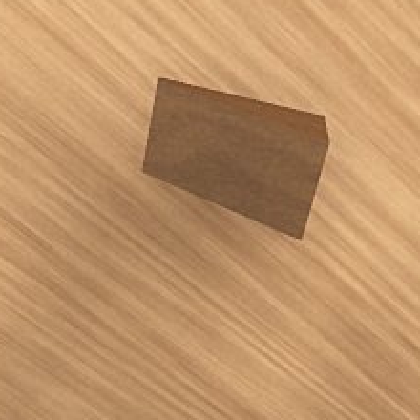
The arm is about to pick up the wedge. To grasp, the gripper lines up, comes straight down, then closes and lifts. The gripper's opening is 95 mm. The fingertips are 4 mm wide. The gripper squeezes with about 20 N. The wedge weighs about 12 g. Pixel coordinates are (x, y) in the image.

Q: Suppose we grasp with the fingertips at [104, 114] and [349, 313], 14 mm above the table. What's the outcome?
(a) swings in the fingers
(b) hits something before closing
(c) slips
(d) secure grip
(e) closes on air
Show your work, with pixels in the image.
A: Way in: clear.
The fingers overlap it by 1 mm from their tips.
They meet a corner or a slope.
That's too steep for friction to hold.
Answer: c
